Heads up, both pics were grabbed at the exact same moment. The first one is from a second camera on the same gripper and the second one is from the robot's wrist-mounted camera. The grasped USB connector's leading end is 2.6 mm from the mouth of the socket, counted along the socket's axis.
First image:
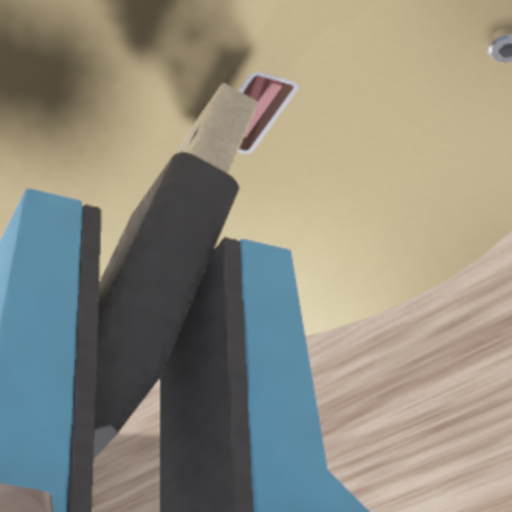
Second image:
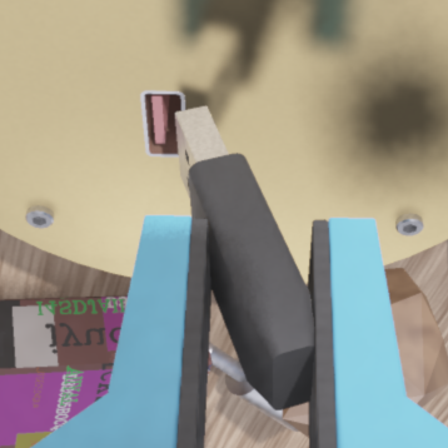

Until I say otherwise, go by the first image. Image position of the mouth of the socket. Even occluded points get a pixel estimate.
(251, 114)
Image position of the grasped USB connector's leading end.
(220, 120)
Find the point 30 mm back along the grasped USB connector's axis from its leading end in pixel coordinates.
(123, 335)
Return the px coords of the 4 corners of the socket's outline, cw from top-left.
(255, 73), (295, 85), (247, 151), (209, 141)
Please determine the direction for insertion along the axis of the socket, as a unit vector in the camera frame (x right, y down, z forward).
[0.01, -0.79, 0.62]
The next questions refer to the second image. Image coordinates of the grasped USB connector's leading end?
(193, 141)
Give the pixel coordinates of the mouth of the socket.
(164, 124)
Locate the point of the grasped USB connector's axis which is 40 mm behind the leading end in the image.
(289, 366)
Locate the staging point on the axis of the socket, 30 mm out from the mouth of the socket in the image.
(147, 306)
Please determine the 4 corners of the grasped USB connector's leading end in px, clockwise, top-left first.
(174, 111), (206, 104), (210, 169), (179, 176)
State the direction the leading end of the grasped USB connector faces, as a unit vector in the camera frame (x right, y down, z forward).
[-0.33, -0.66, 0.67]
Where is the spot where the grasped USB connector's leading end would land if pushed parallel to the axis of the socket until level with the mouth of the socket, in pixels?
(193, 127)
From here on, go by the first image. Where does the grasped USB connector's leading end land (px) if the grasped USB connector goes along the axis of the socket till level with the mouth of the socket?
(220, 103)
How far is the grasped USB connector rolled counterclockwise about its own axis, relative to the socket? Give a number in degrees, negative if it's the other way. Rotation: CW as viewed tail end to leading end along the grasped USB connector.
1
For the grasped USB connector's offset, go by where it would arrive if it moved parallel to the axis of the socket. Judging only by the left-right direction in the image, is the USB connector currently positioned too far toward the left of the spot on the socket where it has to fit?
Yes
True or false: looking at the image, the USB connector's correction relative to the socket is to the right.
True
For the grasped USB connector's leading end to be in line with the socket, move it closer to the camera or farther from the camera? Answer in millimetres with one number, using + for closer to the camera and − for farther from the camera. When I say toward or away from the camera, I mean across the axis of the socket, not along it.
-2.2
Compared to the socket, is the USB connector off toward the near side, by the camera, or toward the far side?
Toward the near side, 2.2 mm.
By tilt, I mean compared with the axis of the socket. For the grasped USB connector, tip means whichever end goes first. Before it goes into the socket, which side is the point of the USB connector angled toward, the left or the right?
It's angled toward the right.
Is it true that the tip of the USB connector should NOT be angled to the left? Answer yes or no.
no
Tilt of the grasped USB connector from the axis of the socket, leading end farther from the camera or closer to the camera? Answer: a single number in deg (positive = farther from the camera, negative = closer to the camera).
3
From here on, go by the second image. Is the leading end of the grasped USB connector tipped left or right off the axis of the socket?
left
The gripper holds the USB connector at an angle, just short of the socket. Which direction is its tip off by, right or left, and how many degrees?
Left, 18 degrees
